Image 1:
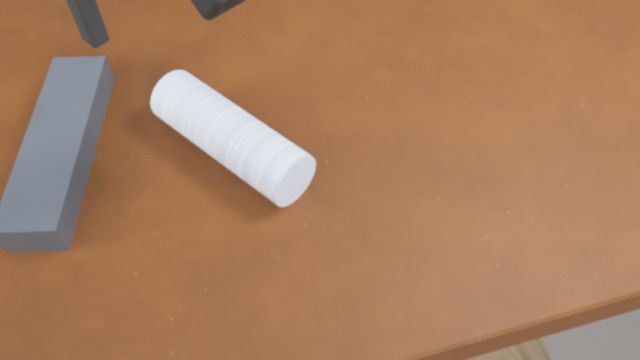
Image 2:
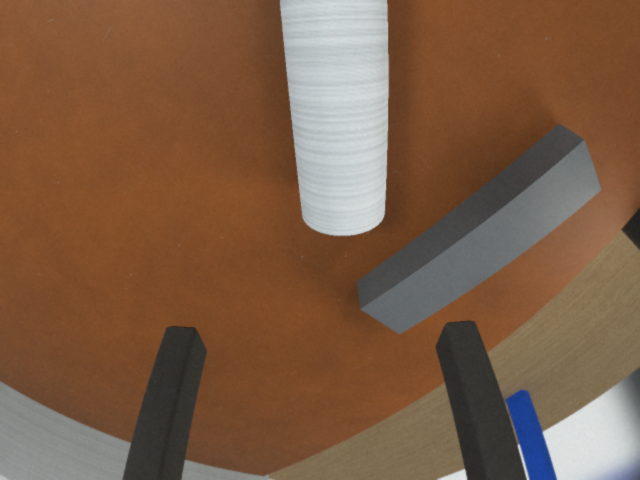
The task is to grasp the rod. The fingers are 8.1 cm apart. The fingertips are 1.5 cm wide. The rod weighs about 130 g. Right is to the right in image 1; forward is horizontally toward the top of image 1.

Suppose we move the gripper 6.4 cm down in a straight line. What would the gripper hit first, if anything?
Nothing
